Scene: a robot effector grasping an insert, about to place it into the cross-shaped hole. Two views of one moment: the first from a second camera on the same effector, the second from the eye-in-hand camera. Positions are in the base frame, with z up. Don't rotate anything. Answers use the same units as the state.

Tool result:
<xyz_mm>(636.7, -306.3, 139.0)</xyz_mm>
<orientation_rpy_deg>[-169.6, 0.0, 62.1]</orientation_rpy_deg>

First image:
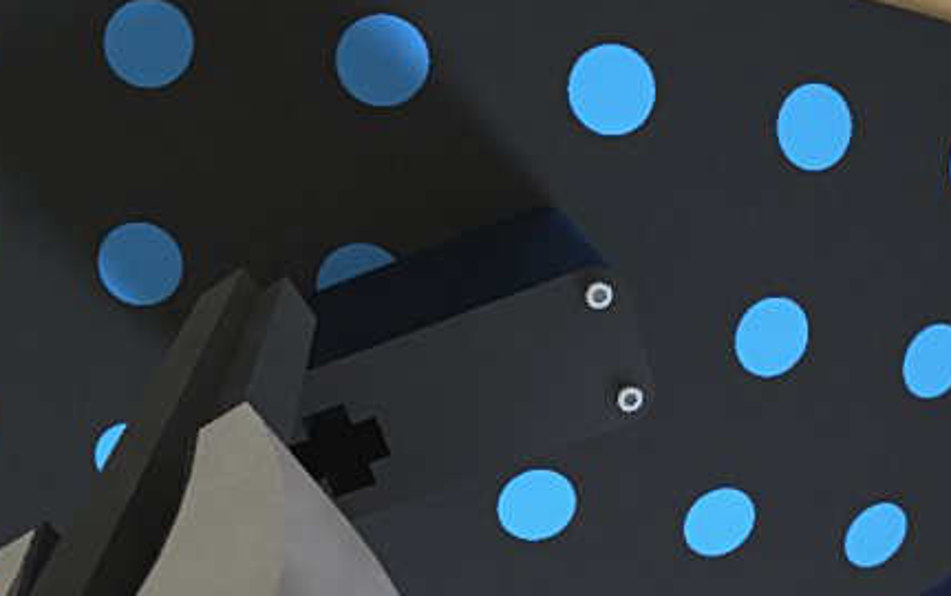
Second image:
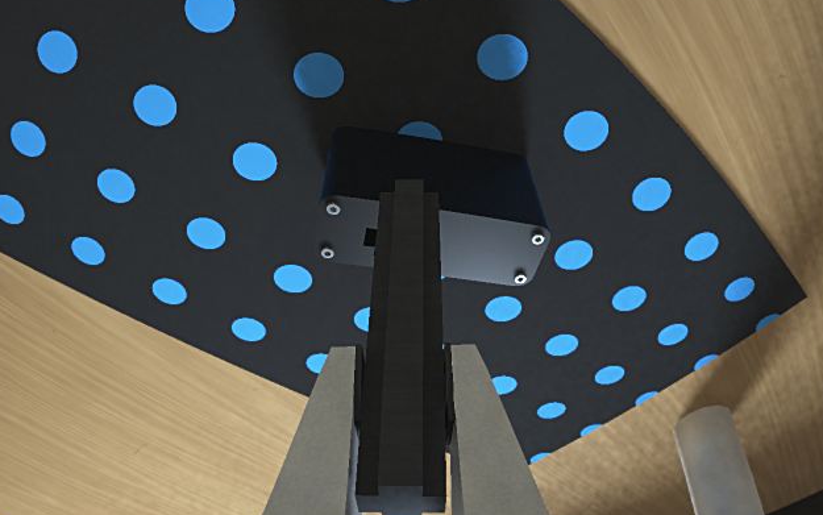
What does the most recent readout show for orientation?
[-169.6, 0.0, 62.1]
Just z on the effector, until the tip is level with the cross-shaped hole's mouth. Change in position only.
(0.0, 0.0, -24.4)
